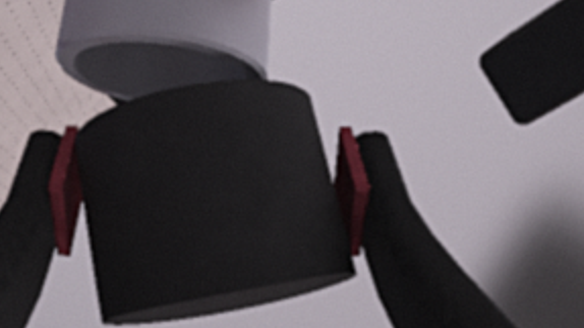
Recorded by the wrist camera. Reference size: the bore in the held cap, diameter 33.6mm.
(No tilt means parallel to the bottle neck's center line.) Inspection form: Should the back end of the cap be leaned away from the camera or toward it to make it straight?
The back end should be leaned 2.5° away from the camera.
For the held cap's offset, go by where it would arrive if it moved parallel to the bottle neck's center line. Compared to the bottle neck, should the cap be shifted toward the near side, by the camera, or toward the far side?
Toward the near side, 3 mm.
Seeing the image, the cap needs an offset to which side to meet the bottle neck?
The left
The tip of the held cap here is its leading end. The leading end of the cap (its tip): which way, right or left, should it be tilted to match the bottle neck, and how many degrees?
Right, 15.3°
